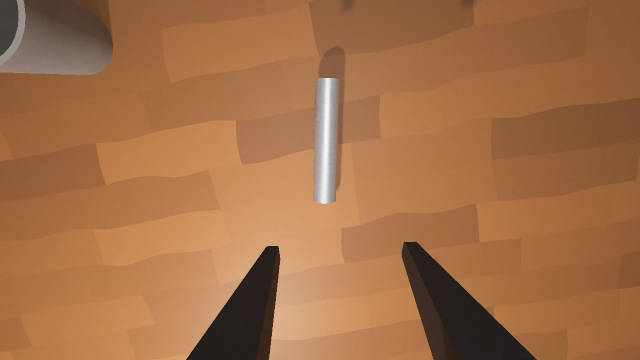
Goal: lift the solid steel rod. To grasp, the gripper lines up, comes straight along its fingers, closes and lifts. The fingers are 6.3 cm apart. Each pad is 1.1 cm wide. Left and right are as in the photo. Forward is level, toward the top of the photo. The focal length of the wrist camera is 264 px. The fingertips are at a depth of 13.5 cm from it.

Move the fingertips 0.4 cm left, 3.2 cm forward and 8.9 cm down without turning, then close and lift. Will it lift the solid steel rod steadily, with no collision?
No.

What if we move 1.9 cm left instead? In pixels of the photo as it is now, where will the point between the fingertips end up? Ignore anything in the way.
(303, 250)

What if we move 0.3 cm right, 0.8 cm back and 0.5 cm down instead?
(345, 259)

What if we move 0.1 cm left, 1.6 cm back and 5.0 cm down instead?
(333, 237)

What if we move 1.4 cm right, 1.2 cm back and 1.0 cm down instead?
(363, 260)

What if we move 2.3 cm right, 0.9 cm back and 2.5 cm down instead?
(374, 244)

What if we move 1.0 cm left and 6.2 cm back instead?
(320, 352)

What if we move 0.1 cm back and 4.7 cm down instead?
(335, 218)

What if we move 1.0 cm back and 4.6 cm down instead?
(334, 231)
